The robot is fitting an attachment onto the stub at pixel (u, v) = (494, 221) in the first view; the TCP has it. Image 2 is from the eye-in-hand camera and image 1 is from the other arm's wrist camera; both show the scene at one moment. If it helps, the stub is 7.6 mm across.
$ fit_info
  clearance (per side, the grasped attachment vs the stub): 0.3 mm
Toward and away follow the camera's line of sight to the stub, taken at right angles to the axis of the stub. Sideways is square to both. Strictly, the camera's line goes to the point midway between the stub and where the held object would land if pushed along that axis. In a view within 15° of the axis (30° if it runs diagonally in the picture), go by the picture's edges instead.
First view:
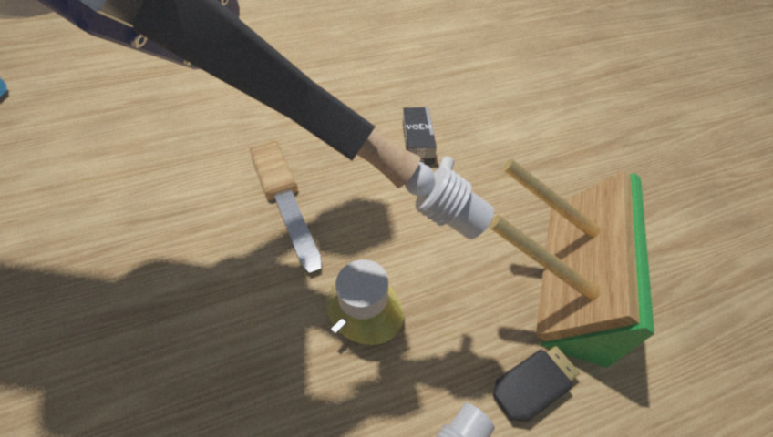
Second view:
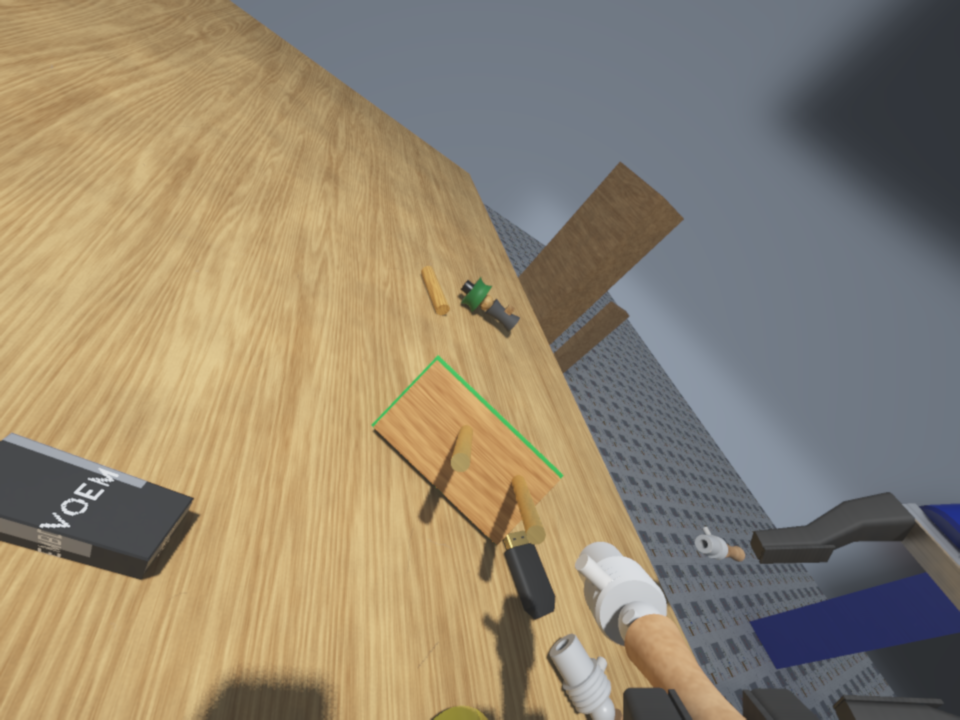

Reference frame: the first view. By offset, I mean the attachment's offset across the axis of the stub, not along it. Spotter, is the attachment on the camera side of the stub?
Yes
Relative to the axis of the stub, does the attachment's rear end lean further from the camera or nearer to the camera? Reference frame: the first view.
nearer
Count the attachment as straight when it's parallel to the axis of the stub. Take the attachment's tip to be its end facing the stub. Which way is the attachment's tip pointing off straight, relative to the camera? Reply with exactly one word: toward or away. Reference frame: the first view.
away
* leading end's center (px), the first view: (479, 222)
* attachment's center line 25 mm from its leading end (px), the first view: (431, 188)
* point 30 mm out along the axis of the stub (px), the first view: (443, 184)
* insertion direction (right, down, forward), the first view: [0.81, 0.55, 0.21]
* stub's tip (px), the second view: (536, 534)
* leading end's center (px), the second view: (599, 564)
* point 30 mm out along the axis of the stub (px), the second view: (551, 579)
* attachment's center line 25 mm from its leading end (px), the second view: (632, 612)
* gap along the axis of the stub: 14.2 mm
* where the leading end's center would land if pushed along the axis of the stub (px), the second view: (587, 545)
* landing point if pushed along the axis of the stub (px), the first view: (505, 241)
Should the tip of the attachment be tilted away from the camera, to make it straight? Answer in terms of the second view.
Yes
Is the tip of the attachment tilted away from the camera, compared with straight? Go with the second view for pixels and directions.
No
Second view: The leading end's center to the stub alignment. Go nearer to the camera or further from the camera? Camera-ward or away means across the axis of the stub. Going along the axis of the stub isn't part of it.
nearer
